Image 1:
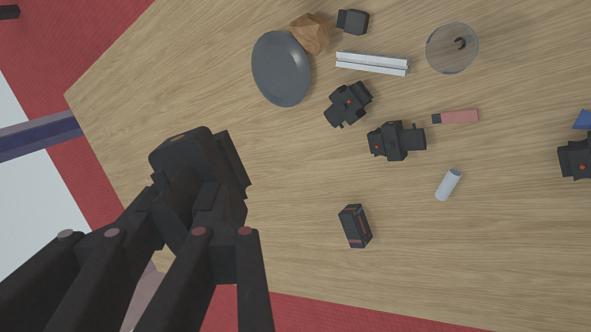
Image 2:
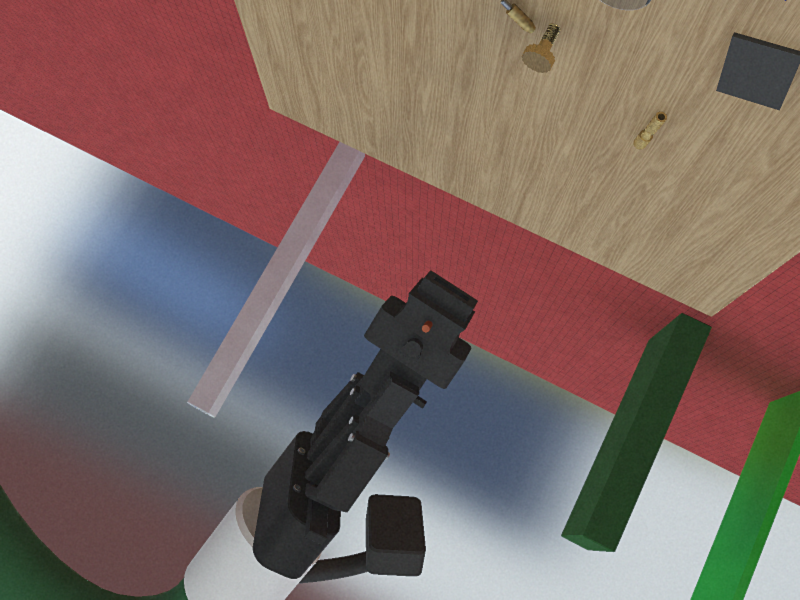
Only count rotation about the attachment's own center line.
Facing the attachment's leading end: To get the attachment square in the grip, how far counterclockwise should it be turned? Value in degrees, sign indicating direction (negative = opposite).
19

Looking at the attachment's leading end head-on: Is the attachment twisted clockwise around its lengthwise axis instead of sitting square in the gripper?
yes

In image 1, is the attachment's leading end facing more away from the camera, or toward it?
away

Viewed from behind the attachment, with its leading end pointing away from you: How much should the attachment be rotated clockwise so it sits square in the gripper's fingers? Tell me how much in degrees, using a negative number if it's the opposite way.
19
